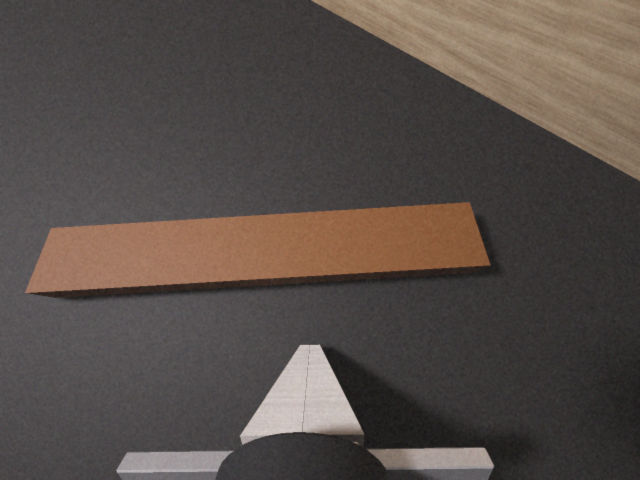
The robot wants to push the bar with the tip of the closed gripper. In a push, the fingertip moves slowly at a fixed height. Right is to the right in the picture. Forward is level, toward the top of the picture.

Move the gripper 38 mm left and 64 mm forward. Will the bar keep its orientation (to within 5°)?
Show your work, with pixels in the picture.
The push goes from (310, 349) to (253, 242).
In the picture, it goes mostly up.
The center of mass is at (261, 250).
The push's line passes through the center of mass.
Pushing up, through the center of mass, slides it with almost no turn.
Answer: Yes
